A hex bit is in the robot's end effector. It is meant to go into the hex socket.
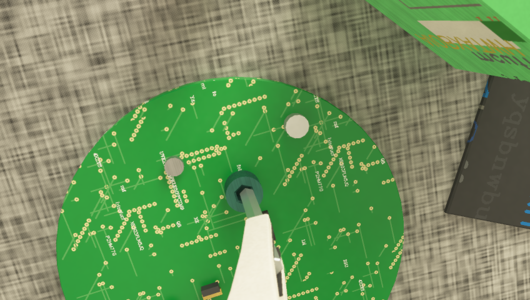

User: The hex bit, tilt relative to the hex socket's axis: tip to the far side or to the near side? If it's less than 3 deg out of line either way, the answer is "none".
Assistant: none

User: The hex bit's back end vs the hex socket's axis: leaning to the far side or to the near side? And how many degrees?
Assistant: 0 deg

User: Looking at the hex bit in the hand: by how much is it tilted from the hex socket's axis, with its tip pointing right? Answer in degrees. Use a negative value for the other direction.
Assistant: 0

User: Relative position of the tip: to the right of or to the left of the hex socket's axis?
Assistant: Right
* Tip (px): x=247, y=194
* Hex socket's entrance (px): x=244, y=194
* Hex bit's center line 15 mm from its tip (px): x=253, y=212
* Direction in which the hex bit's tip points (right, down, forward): [-0.15, -0.25, 0.96]
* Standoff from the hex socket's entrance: 0.2 mm
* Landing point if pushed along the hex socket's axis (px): x=247, y=194
